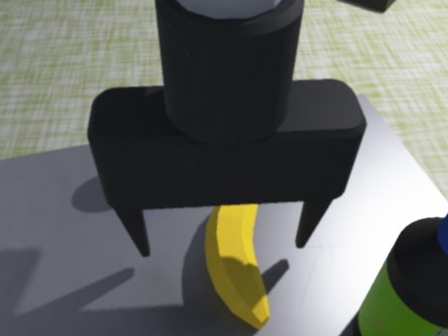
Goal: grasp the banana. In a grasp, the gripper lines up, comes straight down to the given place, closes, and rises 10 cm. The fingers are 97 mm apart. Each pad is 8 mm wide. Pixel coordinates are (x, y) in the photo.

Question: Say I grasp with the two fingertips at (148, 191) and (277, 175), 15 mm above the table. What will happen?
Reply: The fingers miss it, and close on air.
